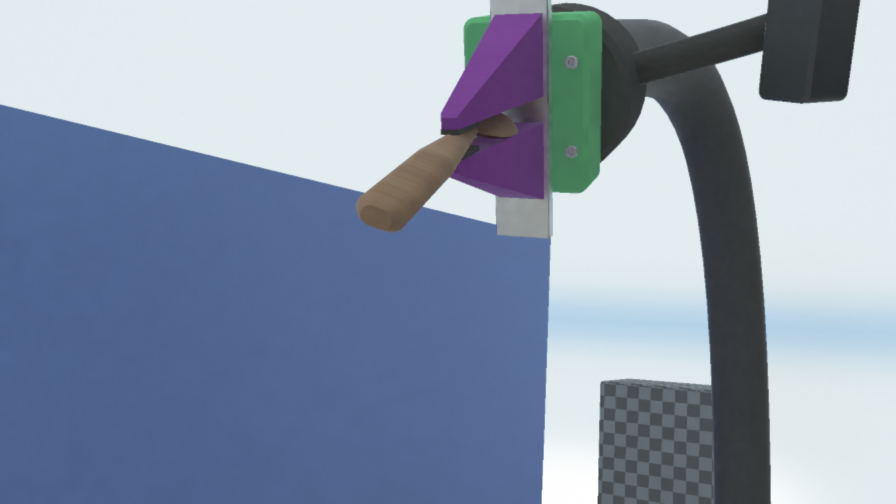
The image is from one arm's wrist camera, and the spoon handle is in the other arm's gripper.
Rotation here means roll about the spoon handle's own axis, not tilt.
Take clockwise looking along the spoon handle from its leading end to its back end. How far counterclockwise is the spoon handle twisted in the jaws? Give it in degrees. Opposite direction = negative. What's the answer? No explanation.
-21
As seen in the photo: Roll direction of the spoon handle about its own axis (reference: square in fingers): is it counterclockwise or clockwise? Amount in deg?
21 degrees clockwise
